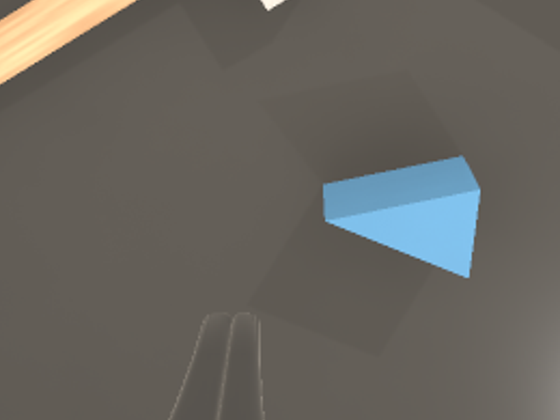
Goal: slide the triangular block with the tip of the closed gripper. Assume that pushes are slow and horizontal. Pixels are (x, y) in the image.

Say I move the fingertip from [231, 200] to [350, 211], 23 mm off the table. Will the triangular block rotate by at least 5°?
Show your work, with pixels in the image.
In the image, it goes mostly right.
The center of mass is at [418, 210]. Projected to the push's height, it's at [420, 216].
The push's line passes through the center of mass.
Pushing right, through the center of mass, slides it with almost no turn.
Answer: No.
